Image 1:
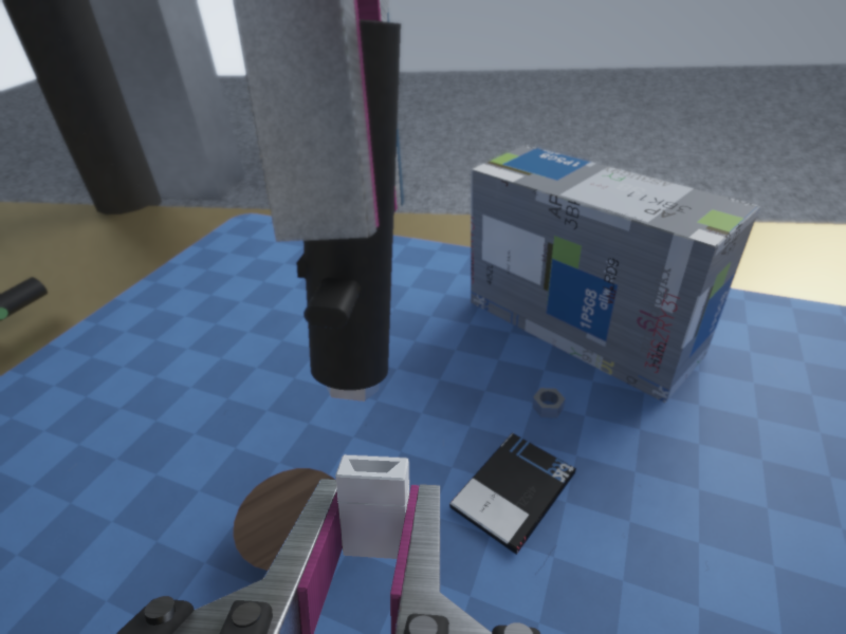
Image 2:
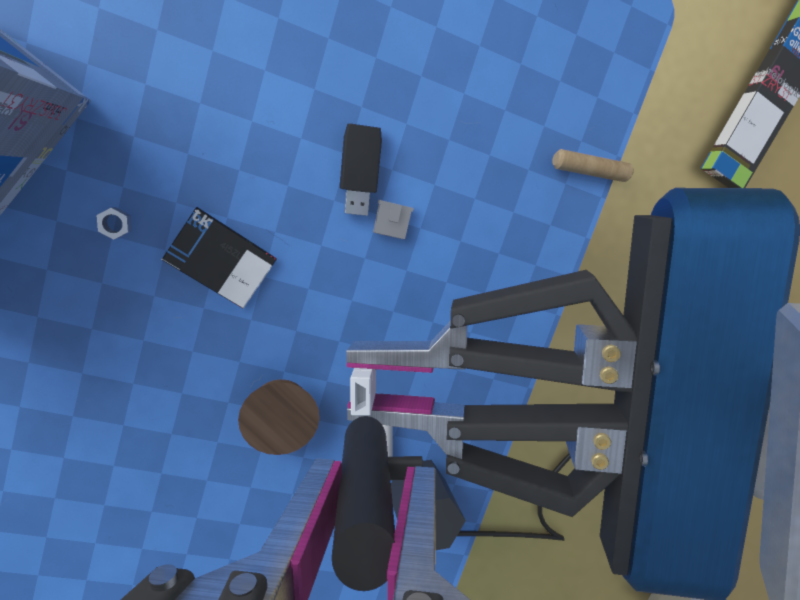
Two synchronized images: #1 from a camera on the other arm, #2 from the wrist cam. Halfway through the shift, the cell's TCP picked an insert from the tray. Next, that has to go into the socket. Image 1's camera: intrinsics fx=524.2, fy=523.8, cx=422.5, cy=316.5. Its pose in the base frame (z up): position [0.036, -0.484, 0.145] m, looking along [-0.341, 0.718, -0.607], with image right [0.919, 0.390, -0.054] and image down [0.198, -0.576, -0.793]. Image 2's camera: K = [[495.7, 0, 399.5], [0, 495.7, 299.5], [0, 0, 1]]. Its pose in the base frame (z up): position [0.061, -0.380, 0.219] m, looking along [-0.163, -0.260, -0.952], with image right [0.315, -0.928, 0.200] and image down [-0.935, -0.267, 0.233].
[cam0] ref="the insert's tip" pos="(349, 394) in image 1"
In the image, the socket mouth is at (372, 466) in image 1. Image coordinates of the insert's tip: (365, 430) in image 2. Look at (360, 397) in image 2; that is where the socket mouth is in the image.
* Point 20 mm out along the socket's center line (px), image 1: (367, 388)
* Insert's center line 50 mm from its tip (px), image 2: (364, 515)
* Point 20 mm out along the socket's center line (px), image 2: (352, 421)
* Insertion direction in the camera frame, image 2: [0.05, -0.22, 0.98]
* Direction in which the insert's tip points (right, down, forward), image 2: [-0.07, -0.13, 0.99]
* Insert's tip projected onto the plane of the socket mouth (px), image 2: (372, 404)
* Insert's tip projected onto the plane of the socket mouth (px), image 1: (356, 478)
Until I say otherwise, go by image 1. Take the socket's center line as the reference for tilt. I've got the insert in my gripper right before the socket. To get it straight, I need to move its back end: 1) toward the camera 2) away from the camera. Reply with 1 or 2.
2
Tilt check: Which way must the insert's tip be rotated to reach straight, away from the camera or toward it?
The tip must be rotated 7° toward the camera.
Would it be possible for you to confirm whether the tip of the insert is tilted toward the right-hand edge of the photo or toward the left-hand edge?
It is tilted toward the left-hand edge.
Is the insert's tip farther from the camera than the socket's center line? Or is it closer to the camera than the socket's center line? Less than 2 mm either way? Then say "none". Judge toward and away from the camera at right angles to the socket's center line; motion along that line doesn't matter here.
Closer
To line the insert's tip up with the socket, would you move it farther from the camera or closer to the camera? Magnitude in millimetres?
Farther, 3.6 mm
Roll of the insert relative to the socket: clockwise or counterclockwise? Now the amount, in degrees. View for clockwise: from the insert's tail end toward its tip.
0°
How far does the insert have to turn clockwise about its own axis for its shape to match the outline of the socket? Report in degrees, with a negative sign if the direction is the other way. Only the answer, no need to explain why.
0
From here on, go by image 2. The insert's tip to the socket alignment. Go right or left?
Left
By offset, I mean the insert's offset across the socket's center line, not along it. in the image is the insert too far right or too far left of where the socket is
too far right
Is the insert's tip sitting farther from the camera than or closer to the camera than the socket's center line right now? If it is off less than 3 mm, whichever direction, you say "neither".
neither
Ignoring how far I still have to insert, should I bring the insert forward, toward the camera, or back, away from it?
I should bring it forward.
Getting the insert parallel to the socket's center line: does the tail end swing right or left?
Left
